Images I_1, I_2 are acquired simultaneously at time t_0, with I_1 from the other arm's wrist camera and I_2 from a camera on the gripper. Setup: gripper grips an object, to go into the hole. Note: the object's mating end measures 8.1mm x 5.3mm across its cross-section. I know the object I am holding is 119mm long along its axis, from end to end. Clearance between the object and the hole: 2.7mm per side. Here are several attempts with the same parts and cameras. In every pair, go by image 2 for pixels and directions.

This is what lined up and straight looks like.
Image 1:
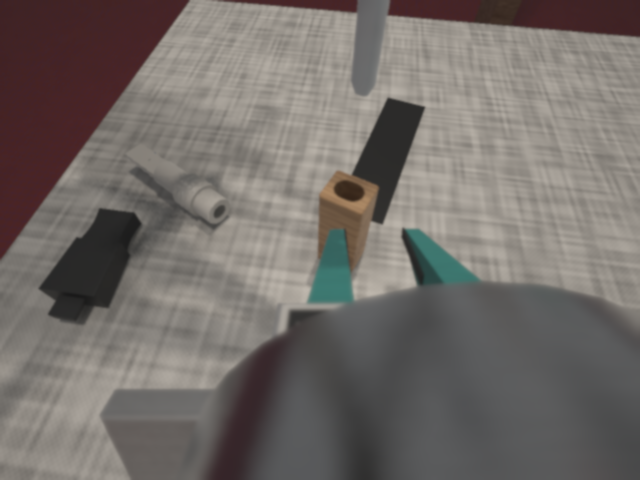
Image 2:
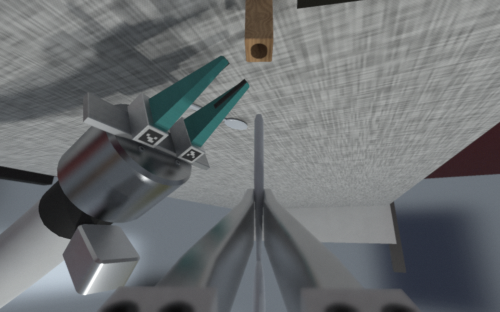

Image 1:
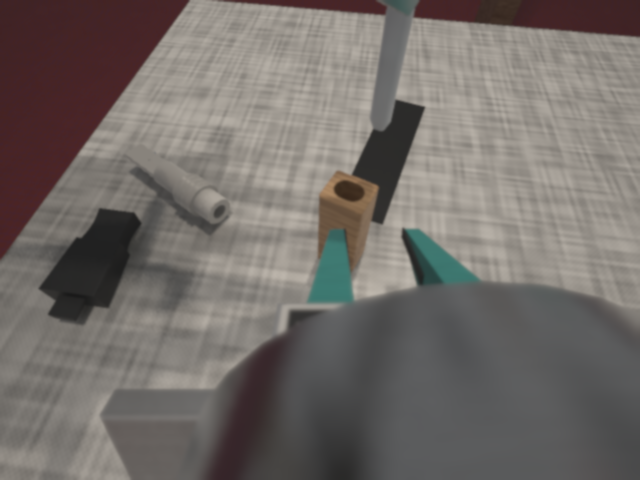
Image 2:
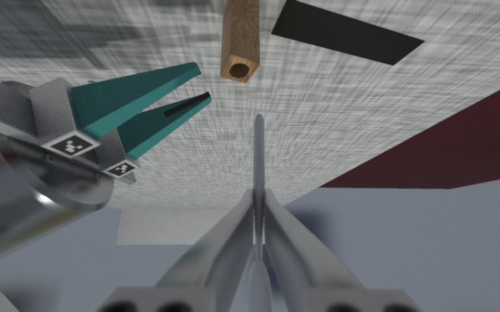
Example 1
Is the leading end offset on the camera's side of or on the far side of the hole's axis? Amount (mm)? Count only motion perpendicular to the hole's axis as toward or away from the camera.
Far side, 8.6 mm
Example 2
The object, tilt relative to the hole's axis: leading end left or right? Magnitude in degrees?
0°
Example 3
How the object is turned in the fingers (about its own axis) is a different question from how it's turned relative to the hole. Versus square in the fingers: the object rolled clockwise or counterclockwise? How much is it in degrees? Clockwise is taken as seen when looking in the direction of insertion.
Clockwise, 23°
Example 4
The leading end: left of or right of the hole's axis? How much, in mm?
Right, 11.7 mm
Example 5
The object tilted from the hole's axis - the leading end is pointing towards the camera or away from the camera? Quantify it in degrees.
0°
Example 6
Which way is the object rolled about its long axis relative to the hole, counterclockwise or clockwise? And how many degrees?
Counterclockwise, 3°

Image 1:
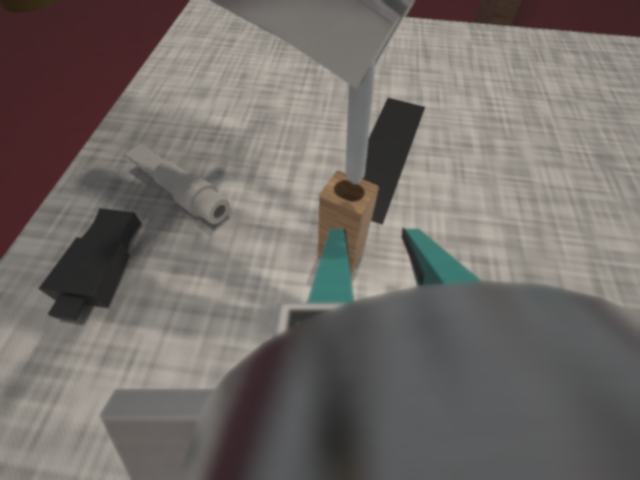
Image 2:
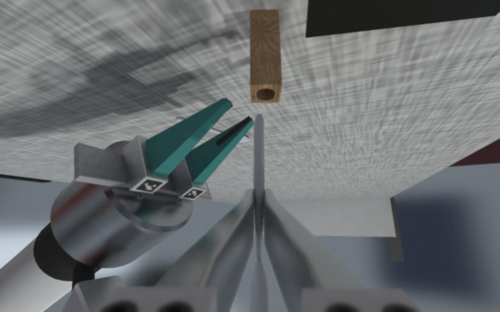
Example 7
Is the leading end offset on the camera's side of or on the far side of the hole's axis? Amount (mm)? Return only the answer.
Far side, 2.9 mm
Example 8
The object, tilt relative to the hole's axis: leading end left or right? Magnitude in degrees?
Right, 1°
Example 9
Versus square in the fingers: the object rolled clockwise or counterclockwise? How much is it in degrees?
Clockwise, 16°
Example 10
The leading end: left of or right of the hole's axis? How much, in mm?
Left, 4.1 mm
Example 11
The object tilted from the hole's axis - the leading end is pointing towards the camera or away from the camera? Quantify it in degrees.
Away, 3°
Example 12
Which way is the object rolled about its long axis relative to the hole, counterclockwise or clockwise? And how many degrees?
Clockwise, 16°

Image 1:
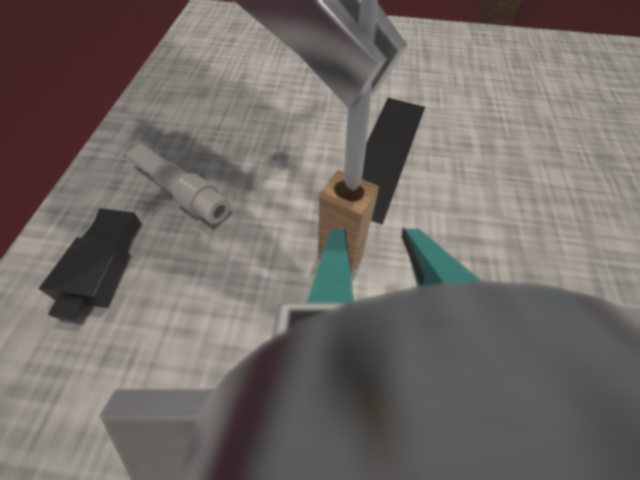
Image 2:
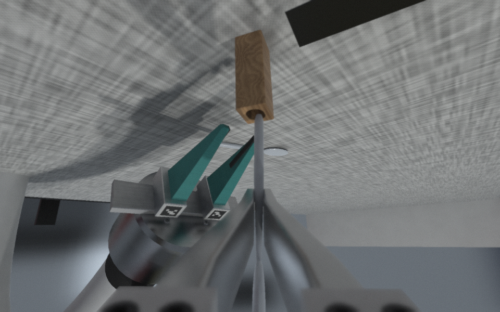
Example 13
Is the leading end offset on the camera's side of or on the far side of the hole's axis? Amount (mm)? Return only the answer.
Camera's side, 0.5 mm
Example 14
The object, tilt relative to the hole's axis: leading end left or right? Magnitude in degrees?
Right, 2°
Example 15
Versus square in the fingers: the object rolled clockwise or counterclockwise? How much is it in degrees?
0°
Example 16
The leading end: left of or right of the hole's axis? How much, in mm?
Right, 1.9 mm
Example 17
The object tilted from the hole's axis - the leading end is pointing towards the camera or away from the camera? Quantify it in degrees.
0°
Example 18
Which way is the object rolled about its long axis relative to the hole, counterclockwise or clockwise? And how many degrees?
Clockwise, 17°

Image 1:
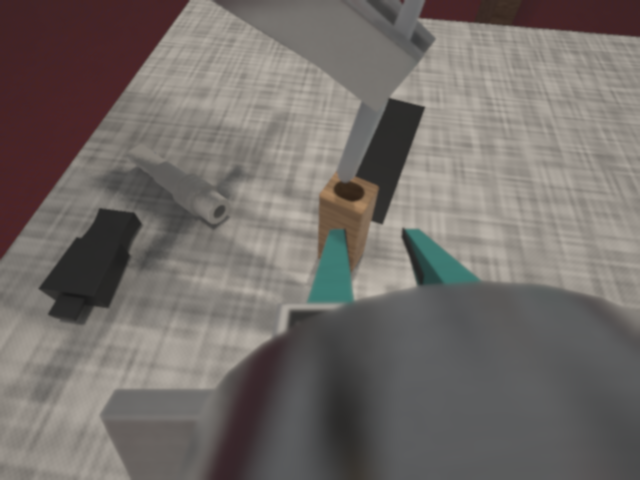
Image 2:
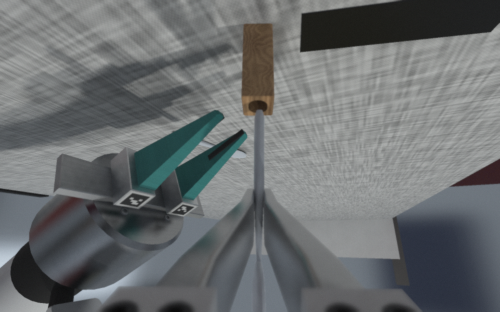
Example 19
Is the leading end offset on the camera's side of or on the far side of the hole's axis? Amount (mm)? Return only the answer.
Camera's side, 3.6 mm
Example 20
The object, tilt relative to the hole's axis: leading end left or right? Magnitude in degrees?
0°
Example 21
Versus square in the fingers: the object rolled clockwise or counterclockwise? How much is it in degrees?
Clockwise, 7°
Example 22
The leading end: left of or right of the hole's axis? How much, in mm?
Right, 0.8 mm
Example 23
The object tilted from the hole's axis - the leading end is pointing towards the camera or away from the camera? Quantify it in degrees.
Towards, 11°
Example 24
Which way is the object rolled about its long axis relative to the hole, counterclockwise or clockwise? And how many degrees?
Clockwise, 7°

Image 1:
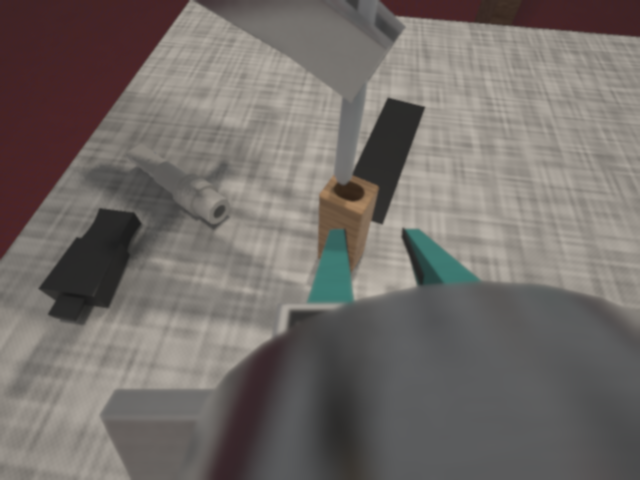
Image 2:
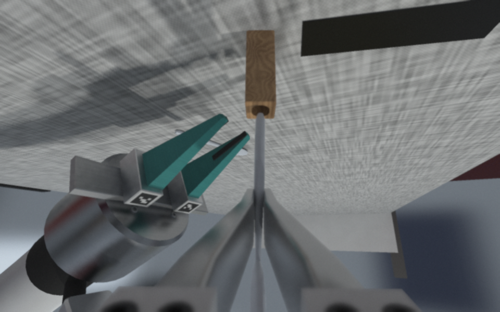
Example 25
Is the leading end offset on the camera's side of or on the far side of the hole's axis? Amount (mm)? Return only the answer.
Camera's side, 3.8 mm
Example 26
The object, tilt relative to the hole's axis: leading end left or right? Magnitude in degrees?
Right, 1°
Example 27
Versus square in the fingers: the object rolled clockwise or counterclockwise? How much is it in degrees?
Clockwise, 10°
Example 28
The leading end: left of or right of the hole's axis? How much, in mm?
Left, 0.2 mm
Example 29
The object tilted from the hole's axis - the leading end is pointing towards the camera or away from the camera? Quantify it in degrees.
Towards, 2°
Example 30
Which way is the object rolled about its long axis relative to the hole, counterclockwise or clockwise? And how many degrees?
Clockwise, 10°
